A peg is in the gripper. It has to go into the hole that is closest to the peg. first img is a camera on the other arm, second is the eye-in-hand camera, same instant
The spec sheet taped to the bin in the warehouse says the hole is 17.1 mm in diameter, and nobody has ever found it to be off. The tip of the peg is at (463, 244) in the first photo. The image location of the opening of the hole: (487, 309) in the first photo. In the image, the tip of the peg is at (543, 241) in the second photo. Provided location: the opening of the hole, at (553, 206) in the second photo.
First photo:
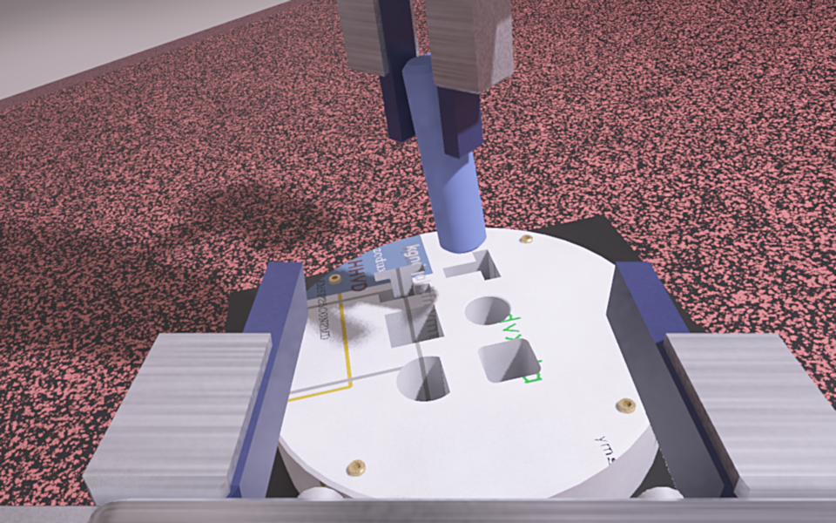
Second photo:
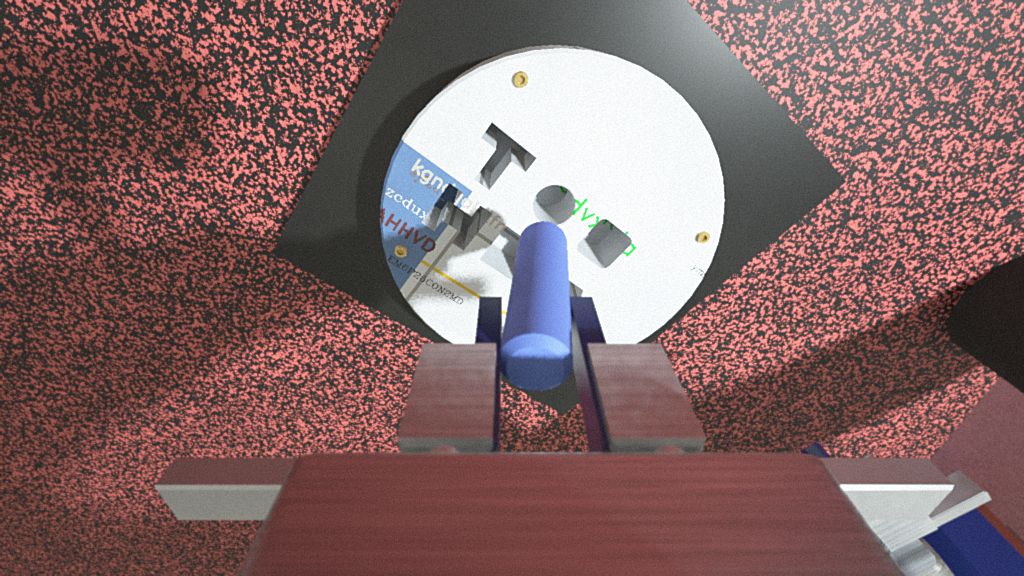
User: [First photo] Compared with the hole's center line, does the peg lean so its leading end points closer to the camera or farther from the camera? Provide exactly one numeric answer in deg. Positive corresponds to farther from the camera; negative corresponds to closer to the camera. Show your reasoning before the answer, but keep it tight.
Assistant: If it were straight, the peg would be seen about 56° from end-on
It's seen about 60° from end-on
Its back end leans 60 - 56 = 4° farther from the camera, so its leading end points closer to the camera
Final answer: -4

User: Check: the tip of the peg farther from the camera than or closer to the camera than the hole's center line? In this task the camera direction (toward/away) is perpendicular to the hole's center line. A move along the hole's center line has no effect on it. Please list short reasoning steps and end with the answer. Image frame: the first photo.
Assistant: The first photo: leading end at (463, 244), hole at (487, 309)
The second photo: leading end at (543, 241), hole at (553, 206)
Let g be the gap along the axis, d the offset away from the first photo's camera, and s the offset to the right in the first photo
s ≈ -6.0 mm
In the first photo it looks 23.3 mm out along the axis: 0.77 g + 0.64 d + 0.01 s = 23.3
In the second photo it looks 10.7 mm out along the axis: 0.37 g - 0.84 d - 0.4 s = 10.7
Solving: g = 28.2 mm, d = 2.5 mm
Final answer: Farther

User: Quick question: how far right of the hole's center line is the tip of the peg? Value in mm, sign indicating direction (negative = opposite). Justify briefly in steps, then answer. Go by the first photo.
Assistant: Leading end at (463, 244), hole at (487, 309)
Gap along the axis ≈ 28.2 mm
Pushed straight in, it lands at (470, 306)
Its miss has a component of 16.1 px left
Scale that way ≈ 2.69 px/mm
Offset = 16.1 / 2.69 = 6.0 mm
Final answer: -6.0
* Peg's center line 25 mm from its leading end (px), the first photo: (451, 179)
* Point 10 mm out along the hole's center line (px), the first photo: (485, 288)
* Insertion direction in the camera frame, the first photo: [0.13, 0.81, 0.57]
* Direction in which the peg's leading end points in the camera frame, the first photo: [0.20, 0.84, 0.51]
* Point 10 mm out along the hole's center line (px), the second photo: (556, 215)
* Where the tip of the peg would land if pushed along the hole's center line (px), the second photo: (538, 211)

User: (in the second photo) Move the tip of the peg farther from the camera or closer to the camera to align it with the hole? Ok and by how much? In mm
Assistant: 0.6 mm closer
